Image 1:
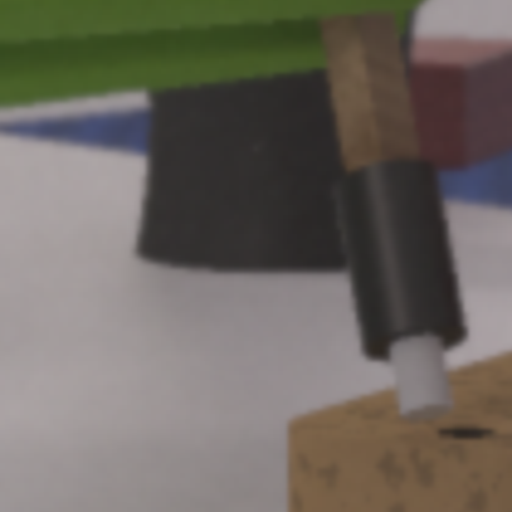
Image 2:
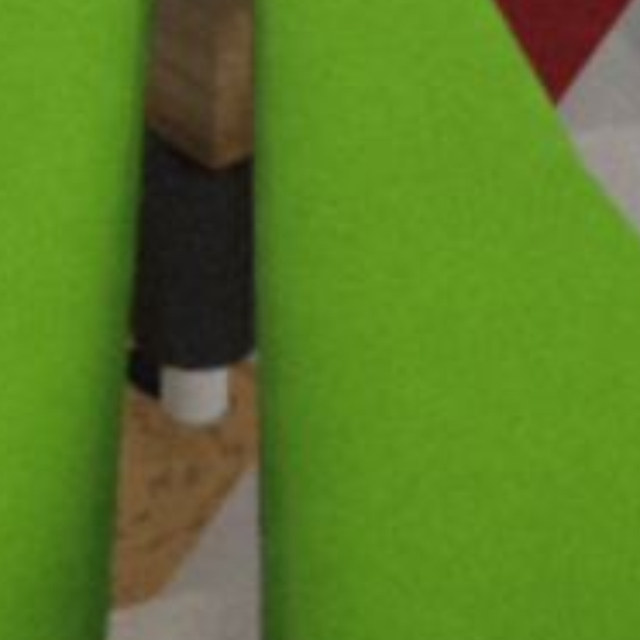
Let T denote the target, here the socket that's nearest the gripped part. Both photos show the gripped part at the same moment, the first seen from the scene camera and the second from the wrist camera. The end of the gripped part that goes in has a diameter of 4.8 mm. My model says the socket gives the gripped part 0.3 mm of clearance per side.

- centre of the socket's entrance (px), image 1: (466, 432)
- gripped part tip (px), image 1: (427, 412)
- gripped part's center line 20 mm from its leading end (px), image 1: (390, 202)
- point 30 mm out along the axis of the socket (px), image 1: (468, 101)
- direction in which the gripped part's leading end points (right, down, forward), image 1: [0.17, 0.89, -0.43]
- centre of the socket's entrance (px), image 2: (149, 374)
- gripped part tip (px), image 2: (194, 403)
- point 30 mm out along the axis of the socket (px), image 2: (354, 70)
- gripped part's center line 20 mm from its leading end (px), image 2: (201, 167)
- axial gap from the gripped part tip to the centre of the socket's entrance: 2.5 mm
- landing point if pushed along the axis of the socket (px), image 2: (177, 428)
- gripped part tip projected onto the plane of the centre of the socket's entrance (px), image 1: (427, 441)
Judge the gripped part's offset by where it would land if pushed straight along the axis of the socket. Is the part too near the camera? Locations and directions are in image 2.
Yes
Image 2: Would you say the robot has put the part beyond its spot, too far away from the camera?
No
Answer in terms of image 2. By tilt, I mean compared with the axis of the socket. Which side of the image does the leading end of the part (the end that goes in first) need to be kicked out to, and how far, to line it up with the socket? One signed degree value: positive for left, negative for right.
27°
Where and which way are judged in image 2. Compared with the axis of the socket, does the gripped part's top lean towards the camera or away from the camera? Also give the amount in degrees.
10° towards
